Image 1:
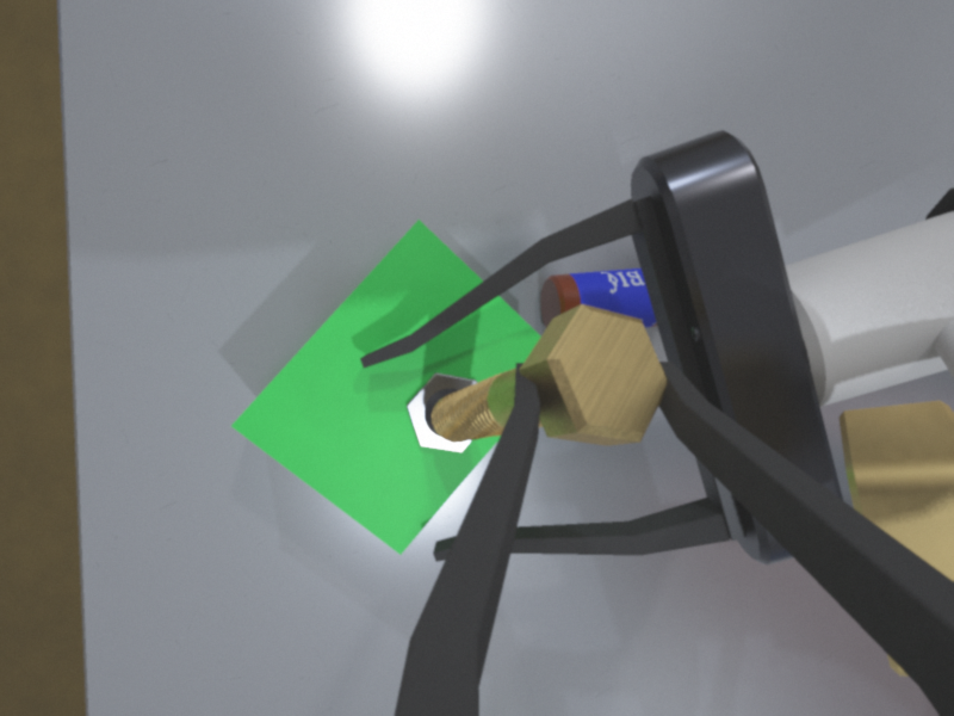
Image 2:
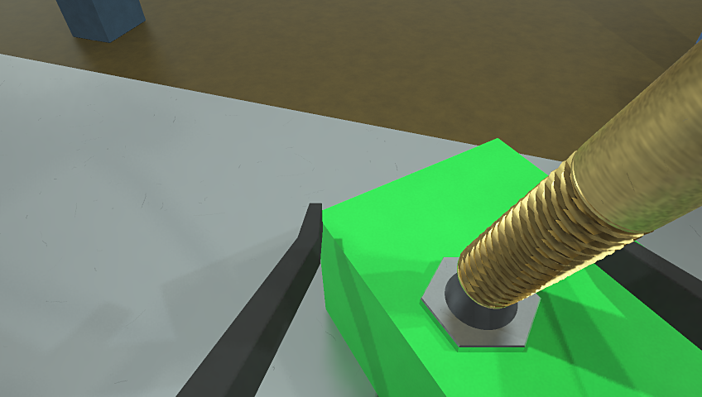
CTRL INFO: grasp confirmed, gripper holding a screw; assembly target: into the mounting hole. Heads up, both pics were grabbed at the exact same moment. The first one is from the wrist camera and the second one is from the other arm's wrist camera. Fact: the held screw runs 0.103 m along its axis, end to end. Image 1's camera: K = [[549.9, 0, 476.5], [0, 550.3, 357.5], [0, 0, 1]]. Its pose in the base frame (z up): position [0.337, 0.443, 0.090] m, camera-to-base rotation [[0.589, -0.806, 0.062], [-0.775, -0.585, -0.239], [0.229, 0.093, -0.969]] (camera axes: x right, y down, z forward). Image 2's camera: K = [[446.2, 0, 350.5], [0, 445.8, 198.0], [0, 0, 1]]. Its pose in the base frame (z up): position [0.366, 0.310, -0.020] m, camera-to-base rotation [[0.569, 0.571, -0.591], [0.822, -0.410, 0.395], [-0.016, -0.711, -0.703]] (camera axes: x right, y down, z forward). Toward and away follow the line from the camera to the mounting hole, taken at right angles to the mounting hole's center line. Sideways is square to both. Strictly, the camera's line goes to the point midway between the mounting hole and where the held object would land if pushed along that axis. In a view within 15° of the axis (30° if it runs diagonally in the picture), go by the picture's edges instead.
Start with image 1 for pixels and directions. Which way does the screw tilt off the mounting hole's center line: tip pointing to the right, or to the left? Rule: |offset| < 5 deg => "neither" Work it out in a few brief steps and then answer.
Tip at [454, 418]
50 mm back along its center line: [512, 401]
If it were straight, that would be at [484, 450]
The difference has a component of 30.5 px to the right
At about 3.03 px/mm, that's 30.5 / 3.03 = 10.1 mm
Its back end leans asin(10.1 / 50) = 12° that way, so its tip points to the left
=> left
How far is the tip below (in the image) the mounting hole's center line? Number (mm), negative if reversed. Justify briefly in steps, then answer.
Tip at [454, 418], mounting hole at [449, 413]
Gap along the axis ≈ 11.2 mm
Pushed straight in, it lands at [449, 413]
Its miss has a component of 0.0 px toward the top of the picture
Scale that way ≈ 2.33 px/mm
Offset = 0.0 / 2.33 = 0.0 mm
=> 0.0
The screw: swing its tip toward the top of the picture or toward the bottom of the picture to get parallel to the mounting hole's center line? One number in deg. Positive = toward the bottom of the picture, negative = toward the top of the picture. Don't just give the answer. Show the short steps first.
Tip at [454, 418]
50 mm back along its center line: [512, 401]
If it were straight, that would be at [484, 450]
The difference has a component of 44.9 px toward the top of the picture
At about 3.09 px/mm, that's 44.9 / 3.09 = 14.5 mm
Its back end leans asin(14.5 / 50) = 17° that way, so its tip points toward the bottom of the picture
=> -17
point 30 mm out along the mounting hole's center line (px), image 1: [463, 428]
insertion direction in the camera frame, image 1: [-0.23, -0.09, 0.97]
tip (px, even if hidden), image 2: [488, 275]
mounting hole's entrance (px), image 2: [480, 297]
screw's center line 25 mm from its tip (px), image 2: [537, 241]
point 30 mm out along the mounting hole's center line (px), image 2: [503, 231]
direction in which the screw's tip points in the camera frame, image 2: [-0.20, 0.47, 0.86]
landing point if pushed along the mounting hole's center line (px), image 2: [480, 297]
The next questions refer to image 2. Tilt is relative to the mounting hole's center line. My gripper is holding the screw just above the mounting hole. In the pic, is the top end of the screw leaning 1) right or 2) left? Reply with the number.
1
